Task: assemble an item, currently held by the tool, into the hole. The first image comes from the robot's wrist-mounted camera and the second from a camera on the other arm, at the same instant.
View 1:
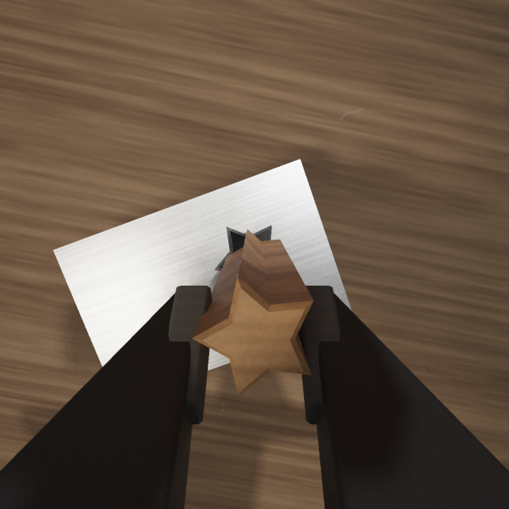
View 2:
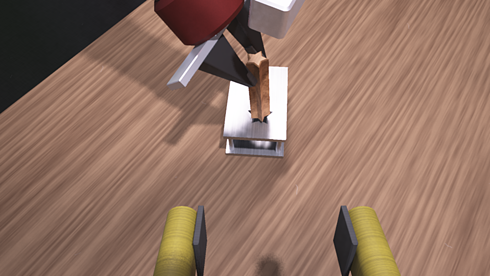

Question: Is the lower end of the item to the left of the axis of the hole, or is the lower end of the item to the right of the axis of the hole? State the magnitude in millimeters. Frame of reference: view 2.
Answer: Left, 0.1 mm
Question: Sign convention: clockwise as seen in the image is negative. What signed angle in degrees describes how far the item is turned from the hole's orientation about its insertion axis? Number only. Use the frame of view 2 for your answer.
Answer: -20
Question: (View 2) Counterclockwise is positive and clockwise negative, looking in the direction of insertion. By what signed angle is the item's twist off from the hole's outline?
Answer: -20°
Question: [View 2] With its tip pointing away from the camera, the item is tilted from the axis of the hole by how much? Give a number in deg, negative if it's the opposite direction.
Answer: -1
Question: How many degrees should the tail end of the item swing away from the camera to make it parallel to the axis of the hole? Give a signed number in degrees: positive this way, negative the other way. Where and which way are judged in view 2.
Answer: -1
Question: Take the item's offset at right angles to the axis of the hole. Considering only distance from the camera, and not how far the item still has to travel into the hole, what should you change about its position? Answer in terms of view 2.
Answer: Move it farther from the camera
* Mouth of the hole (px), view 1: (250, 256)
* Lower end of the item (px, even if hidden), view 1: (256, 255)
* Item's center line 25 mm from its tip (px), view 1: (256, 271)
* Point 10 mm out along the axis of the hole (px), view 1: (249, 260)
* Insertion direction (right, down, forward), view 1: [0.00, -0.11, 0.99]
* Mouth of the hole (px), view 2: (260, 114)
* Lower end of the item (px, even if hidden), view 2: (260, 114)
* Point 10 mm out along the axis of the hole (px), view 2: (260, 108)
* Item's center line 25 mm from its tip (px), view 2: (258, 97)
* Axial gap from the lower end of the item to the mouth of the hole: 3.4 mm
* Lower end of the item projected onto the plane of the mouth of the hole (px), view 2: (260, 116)
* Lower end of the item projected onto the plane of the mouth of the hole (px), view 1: (256, 254)
